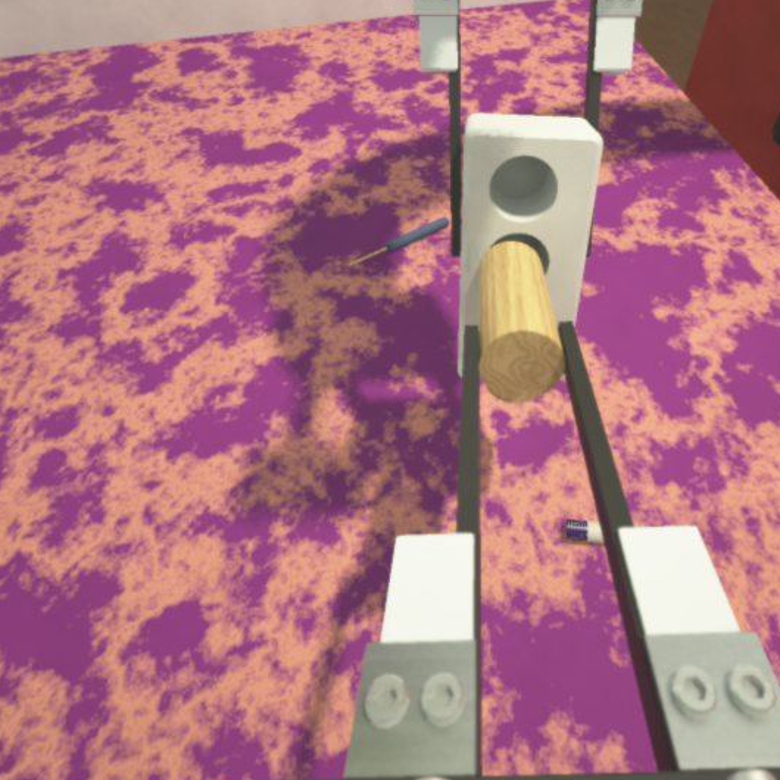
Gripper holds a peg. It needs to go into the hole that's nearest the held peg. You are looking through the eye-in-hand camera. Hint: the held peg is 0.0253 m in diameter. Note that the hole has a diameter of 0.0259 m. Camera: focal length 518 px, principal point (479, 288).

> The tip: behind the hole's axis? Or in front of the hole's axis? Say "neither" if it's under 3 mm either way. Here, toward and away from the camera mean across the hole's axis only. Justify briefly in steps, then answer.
Tip at (510, 270), hole at (517, 262)
Gap along the axis ≈ 1.8 mm
Pushed straight in, it lands at (509, 268)
Its miss has a component of 4.6 px away from the viewer
Scale that way ≈ 2.22 px/mm
Offset = 4.6 / 2.22 = 2.1 mm
So: neither
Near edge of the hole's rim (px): (513, 233)
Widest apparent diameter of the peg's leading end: 63 px
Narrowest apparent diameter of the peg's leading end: 56 px
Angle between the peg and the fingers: 0°
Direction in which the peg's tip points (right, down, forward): [0.00, -0.48, 0.88]
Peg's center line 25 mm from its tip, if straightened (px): (514, 301)
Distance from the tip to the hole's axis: 3.9 mm
